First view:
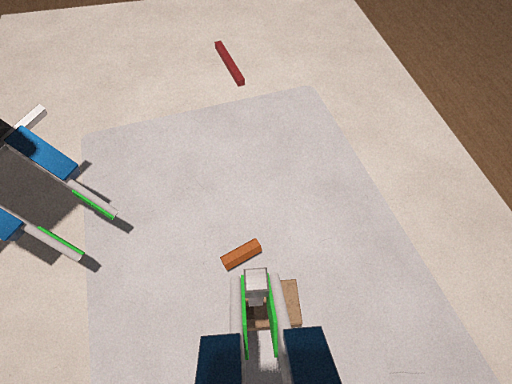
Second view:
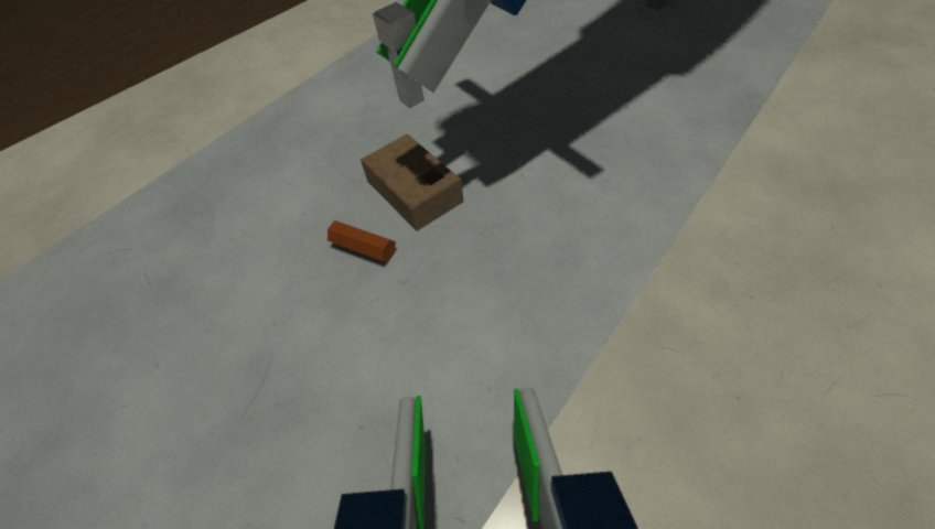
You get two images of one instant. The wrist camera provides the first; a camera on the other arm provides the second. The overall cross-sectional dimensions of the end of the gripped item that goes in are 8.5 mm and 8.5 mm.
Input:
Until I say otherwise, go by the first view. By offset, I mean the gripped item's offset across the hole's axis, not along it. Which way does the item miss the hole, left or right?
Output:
right
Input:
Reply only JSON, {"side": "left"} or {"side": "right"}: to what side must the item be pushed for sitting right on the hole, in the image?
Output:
{"side": "left"}
